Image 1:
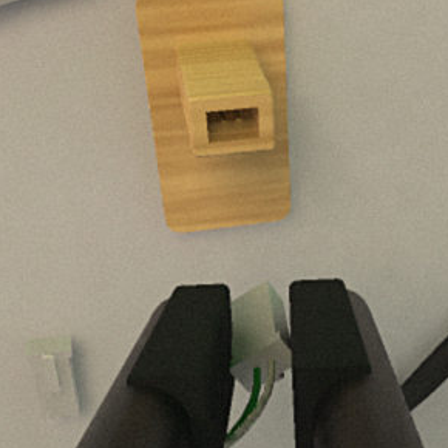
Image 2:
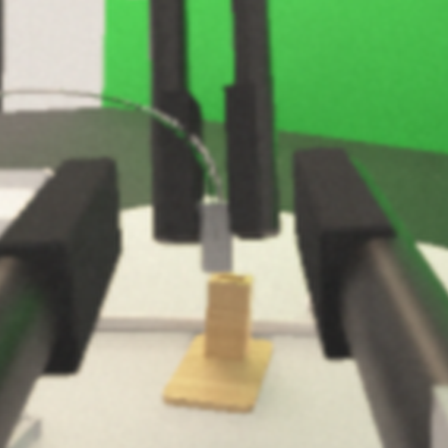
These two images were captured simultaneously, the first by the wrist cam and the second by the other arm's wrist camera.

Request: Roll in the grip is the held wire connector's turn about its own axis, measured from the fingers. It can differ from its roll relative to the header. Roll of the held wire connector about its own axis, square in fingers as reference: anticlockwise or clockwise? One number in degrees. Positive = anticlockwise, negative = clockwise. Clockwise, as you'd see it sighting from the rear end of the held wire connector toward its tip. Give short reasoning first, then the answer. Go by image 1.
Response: Across its tip, its midline runs from (236, 312) to (274, 289)
Square in the fingers, that would run from (232, 303) to (278, 299)
So it's rolled about 30° anticlockwise
Answer: 30

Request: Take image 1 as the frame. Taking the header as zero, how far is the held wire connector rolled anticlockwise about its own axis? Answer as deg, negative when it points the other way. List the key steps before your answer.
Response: Across its tip, its midline runs from (236, 312) to (274, 289)
Matched to the header, that would run from (232, 303) to (278, 298)
So it's rolled about 30° anticlockwise
Answer: 30

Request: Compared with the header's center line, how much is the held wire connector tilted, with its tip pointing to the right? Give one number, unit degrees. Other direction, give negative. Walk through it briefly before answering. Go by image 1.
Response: Tip at (255, 301)
10 mm back along its center line: (259, 332)
If it were straight, that would be at (265, 336)
The difference has a component of 4.0 px to the left
At about 6.17 px/mm, that's 4.0 / 6.17 = 0.6 mm
Its rear end leans asin(0.6 / 10) = 3° that way, so its tip points to the right
Answer: 3

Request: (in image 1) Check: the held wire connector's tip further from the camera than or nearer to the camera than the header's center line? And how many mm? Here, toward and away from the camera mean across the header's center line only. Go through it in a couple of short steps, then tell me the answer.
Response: Image 1: tip at (255, 301), header at (233, 125)
Image 2: tip at (216, 272), header at (231, 277)
Let g be the gap along the axis, d the offset away from image 1's camera, and s the offset to the right in image 1
s ≈ -4.8 mm
In image 1 it looks 29.3 mm out along the axis: 0.43 g + 0.9 d + 0.04 s = 29.3
In image 2 it looks 1.3 mm out along the axis: 0.95 g - 0.3 d + 0.01 s = 1.3
Solving: g = 10.2 mm, d = 27.9 mm
Answer: further, 27.9 mm

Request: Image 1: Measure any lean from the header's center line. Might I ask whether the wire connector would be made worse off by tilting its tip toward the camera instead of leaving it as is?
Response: No

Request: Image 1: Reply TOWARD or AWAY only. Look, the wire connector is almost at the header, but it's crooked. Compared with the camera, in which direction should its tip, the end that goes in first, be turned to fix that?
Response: TOWARD
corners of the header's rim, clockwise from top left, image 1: (205, 112), (258, 106), (260, 137), (208, 143)
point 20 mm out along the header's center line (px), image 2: (234, 215)
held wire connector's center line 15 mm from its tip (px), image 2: (216, 218)
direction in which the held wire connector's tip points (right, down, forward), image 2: [0.01, 1.00, 0.04]
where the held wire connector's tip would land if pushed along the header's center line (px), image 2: (215, 306)
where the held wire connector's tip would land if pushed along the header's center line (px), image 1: (246, 268)

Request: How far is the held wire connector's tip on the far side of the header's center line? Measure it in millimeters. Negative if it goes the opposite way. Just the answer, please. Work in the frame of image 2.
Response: -28.0
